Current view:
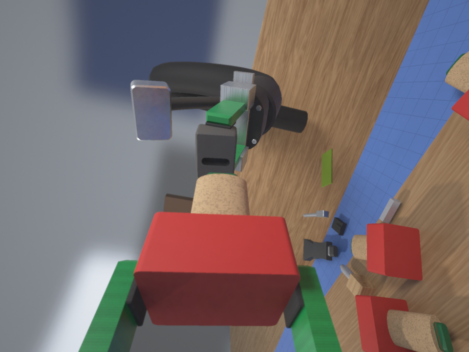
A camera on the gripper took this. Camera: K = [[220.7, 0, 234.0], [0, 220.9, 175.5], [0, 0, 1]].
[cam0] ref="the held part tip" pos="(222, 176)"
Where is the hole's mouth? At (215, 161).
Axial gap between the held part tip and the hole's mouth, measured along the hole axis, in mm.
21.6 mm
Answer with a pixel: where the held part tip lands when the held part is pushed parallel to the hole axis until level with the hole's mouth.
(223, 159)
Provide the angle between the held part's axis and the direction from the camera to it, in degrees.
38.2
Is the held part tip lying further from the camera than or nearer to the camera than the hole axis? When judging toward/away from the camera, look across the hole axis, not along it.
Nearer
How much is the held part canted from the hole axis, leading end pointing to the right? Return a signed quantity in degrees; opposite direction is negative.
-0.5
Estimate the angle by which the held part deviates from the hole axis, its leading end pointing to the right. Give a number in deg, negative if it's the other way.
-0.5
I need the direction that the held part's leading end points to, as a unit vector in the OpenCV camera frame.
[-0.02, -0.62, 0.79]
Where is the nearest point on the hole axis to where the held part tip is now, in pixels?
(213, 178)
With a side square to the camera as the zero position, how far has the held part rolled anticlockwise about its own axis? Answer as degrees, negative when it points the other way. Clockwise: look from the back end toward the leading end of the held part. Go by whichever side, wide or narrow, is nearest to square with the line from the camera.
-0.7
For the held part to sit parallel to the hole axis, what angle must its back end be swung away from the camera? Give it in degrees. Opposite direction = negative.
-5.5
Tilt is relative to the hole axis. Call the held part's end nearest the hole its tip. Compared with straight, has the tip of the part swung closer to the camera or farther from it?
closer
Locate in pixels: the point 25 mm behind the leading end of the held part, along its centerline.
(220, 205)
